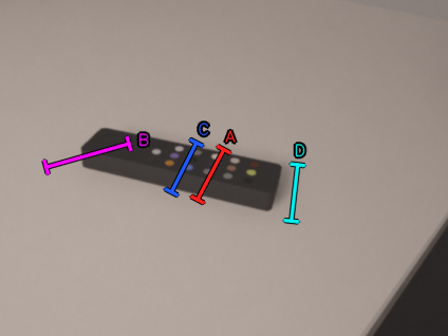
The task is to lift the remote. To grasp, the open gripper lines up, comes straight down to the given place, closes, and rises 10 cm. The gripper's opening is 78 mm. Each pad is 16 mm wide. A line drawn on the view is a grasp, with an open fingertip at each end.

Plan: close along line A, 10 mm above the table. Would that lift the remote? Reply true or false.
true
